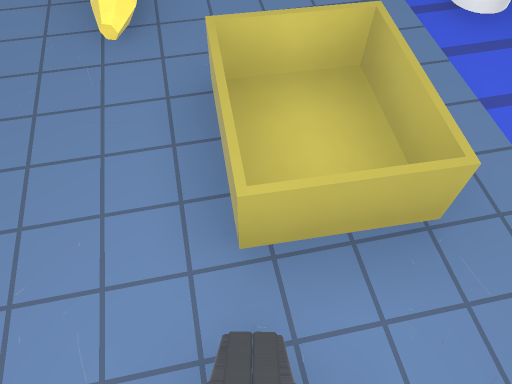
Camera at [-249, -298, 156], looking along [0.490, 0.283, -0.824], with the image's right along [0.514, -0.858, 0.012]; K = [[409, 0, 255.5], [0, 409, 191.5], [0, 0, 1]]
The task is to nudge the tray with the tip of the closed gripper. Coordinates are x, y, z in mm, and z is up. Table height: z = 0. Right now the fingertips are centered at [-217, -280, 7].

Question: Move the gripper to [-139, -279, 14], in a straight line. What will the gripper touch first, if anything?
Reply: The tray
